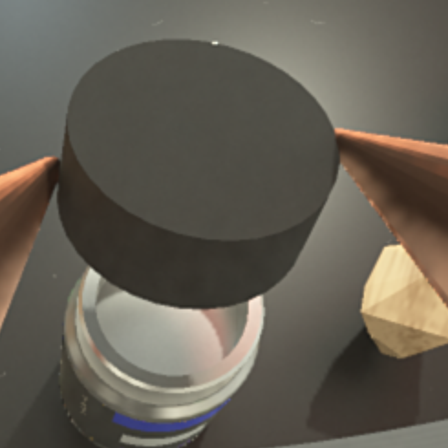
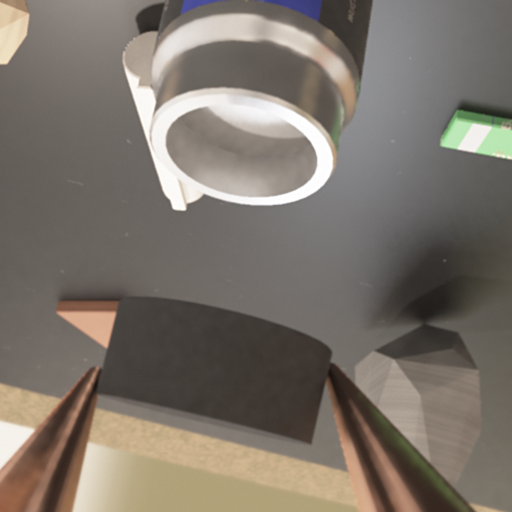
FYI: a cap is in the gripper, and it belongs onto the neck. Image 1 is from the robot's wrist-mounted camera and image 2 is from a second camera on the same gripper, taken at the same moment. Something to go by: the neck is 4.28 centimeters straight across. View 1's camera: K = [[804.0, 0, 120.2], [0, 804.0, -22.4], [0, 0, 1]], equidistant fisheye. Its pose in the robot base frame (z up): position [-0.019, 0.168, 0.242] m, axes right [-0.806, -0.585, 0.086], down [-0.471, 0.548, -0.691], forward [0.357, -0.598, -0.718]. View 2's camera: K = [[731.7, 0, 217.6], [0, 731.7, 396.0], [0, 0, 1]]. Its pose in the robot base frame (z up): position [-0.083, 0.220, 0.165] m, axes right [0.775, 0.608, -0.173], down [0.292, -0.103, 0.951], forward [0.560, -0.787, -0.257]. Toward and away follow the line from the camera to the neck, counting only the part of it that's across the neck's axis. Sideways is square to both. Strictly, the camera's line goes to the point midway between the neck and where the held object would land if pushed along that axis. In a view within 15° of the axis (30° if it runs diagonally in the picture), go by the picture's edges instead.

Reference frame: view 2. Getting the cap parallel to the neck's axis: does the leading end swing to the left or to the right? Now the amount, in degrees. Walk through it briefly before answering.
Leading end at (225, 329)
20 mm back along its center line: (204, 418)
If it were straight, that would be at (209, 416)
The difference has a component of 4.7 px to the left
At about 4.67 px/mm, that's 4.7 / 4.67 = 1.0 mm
Its tail end leans asin(1.0 / 20) = 3° that way, so its leading end points to the right
Answer: Left, 3 deg
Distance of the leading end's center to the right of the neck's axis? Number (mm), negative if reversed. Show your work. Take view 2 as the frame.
Leading end at (225, 329), neck at (241, 155)
Gap along the axis ≈ 39.8 mm
Pushed straight on, it lands at (254, 170)
Its miss has a component of 15.8 px to the right
Scale that way ≈ 4.36 px/mm
Offset = 15.8 / 4.36 = 3.6 mm
Answer: +3.6
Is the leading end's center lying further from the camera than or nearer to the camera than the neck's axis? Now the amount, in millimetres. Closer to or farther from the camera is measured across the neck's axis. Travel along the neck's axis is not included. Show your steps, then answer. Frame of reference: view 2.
View 2: leading end at (225, 329), neck at (241, 155)
View 1: leading end at (183, 203), neck at (172, 302)
Let g be the gap along the axis, d the offset away from view 2's camera, and s the offset to the right in view 2
s ≈ 3.6 mm
In view 2 it looks 36.0 mm out along the axis: 0.84 g + 0.55 d - 0.01 s = 36.0
In view 1 it looks 18.2 mm out along the axis: 0.38 g + 0.87 d - 0.32 s = 18.2
Solving: g = 39.7 mm, d = 4.9 mm
Answer: Further, 4.9 mm
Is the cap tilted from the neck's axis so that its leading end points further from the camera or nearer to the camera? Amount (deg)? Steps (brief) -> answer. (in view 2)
If it were straight, the cap would be seen about 70° from end-on
It's seen about 81° from end-on
Its tail end leans 81 - 70 = 11° further from the camera, so its leading end points nearer to the camera
Answer: Nearer, 11 deg
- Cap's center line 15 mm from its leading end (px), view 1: (200, 149)
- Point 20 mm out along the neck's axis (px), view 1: (186, 268)
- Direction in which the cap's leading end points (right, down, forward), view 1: [-0.14, 0.81, 0.56]
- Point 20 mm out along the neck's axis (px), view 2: (226, 234)
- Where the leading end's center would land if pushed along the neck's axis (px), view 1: (157, 282)
